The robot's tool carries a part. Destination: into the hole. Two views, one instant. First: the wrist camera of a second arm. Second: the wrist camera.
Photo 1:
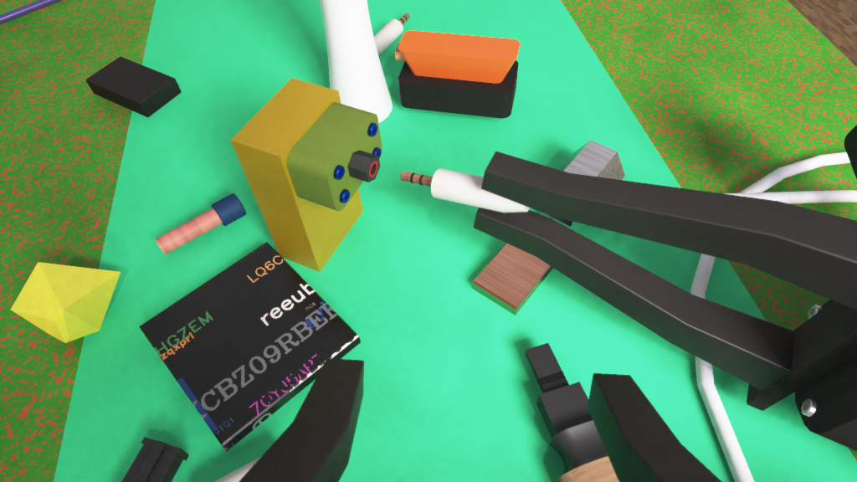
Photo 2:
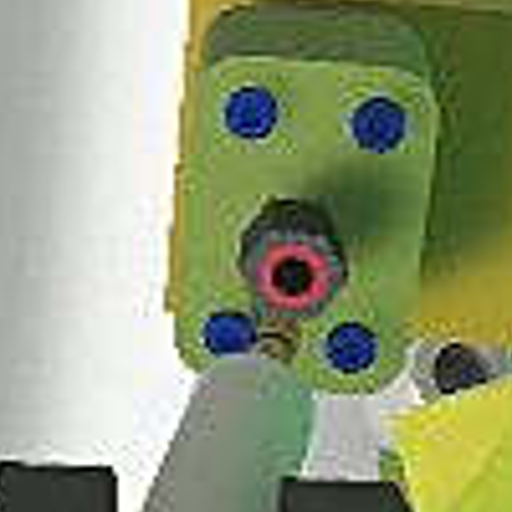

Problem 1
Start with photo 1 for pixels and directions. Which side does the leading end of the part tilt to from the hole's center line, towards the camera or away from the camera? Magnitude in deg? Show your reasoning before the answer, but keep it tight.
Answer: Leading end at (402, 175)
30 mm back along its center line: (482, 192)
If it were straight, that would be at (483, 202)
The difference has a component of 2.9 px towards the camera
At about 0.71 px/mm, that's 2.9 / 0.71 = 4.1 mm
Its tail end leans asin(4.1 / 30) = 8° that way, so its leading end points away from the camera
So: 8 deg away

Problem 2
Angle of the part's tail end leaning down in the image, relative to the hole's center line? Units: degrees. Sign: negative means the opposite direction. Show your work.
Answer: Leading end at (402, 175)
30 mm back along its center line: (482, 192)
If it were straight, that would be at (483, 202)
The difference has a component of 8.9 px up in the image
At about 3.1 px/mm, that's 8.9 / 3.1 = 2.9 mm
Its tail end leans asin(2.9 / 30) = 6° that way, so its leading end points down in the image
So: -6

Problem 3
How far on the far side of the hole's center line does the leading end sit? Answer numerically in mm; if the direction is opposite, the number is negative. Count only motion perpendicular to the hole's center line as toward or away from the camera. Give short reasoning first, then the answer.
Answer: Photo 1: leading end at (402, 175), hole at (373, 169)
Photo 2: leading end at (282, 329), hole at (293, 276)
Let g be the gap along the axis, d the offset away from photo 1's camera, and s the offset downward in photo 1
s ≈ -0.8 mm
In photo 1 it looks 10.0 mm out along the axis: 0.91 g + 0.42 d = 10.0
In photo 2 it looks -1.0 mm across the axis (right is positive): 0.84 d + 0.54 s = -1.0
Solving: g = 11.3 mm, d = -0.7 mm
So: -0.7
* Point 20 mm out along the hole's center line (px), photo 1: (424, 185)
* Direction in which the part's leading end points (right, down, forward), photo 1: [-0.88, -0.22, 0.43]
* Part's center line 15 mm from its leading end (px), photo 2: (251, 414)
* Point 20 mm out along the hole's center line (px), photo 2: (295, 381)
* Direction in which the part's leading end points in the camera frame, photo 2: [0.29, -0.32, 0.90]
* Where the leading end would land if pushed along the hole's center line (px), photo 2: (281, 273)
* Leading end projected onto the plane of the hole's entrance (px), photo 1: (373, 166)

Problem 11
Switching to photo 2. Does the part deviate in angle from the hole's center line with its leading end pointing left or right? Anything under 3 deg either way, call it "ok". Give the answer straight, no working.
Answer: Right

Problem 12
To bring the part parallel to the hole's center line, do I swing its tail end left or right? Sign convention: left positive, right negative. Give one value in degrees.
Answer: -10
